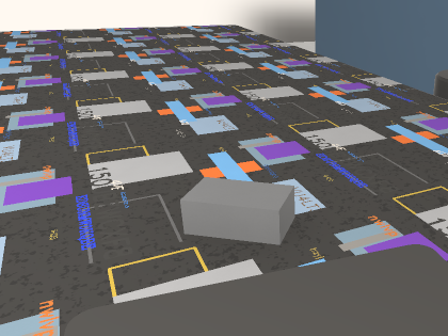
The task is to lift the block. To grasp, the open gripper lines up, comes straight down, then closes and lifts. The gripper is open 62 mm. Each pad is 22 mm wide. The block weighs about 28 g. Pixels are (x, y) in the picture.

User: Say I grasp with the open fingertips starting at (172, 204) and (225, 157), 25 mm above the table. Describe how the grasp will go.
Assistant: The fingers miss it, and close on air.
